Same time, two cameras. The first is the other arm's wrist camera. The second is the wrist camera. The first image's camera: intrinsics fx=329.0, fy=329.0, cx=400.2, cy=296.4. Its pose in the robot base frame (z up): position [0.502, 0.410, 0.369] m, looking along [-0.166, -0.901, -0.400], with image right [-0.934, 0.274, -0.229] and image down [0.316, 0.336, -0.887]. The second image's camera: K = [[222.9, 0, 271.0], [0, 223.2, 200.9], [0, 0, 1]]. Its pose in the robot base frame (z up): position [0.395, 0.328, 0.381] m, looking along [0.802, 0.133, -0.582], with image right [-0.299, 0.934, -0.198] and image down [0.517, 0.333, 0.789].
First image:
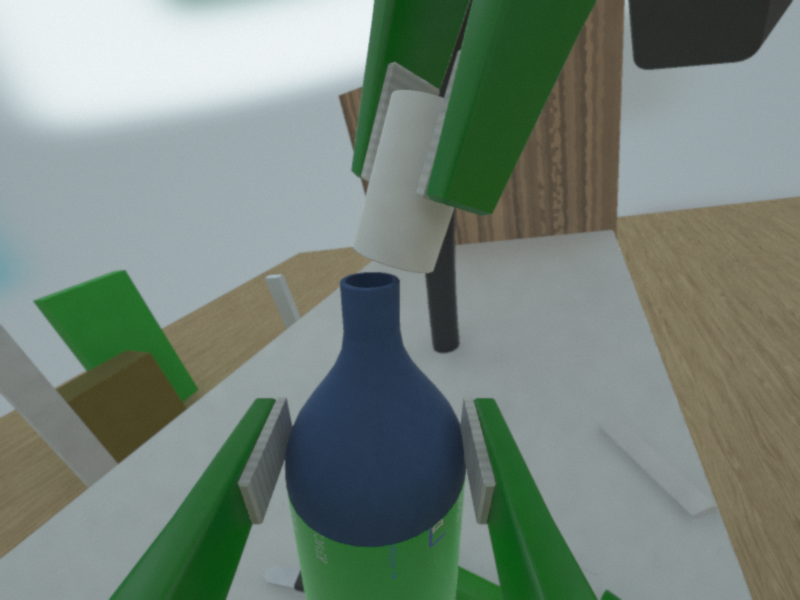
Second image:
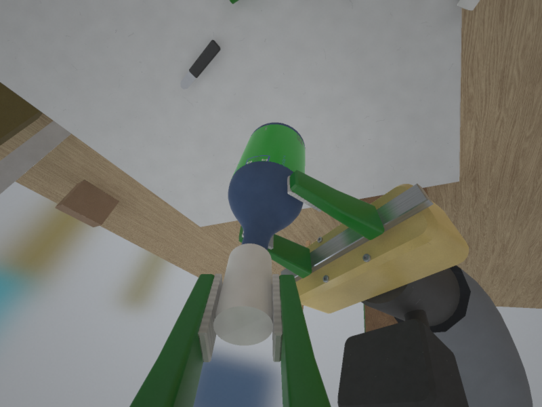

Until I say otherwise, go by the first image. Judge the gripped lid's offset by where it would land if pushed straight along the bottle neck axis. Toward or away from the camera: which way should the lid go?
Toward the camera
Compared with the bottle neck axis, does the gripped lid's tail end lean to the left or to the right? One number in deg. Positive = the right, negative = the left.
17.2
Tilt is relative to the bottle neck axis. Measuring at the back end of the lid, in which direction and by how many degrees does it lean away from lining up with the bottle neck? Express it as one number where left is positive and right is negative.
-17.2°
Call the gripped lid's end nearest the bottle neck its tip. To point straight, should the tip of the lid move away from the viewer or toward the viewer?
away
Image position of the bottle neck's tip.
(369, 279)
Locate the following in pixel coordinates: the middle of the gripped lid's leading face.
(393, 258)
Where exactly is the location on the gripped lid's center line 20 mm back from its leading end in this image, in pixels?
(420, 166)
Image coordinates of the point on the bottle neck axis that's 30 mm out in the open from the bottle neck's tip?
(363, 127)
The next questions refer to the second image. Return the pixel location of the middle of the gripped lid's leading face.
(250, 260)
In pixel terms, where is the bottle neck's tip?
(251, 260)
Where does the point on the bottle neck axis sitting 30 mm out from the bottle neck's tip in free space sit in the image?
(235, 330)
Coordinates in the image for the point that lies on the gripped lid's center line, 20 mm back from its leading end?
(246, 298)
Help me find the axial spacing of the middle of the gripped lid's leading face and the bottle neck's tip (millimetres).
4
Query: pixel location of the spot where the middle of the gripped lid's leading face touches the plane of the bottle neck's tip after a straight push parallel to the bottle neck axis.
(252, 253)
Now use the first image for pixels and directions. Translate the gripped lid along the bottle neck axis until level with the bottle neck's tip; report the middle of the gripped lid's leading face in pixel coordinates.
(393, 275)
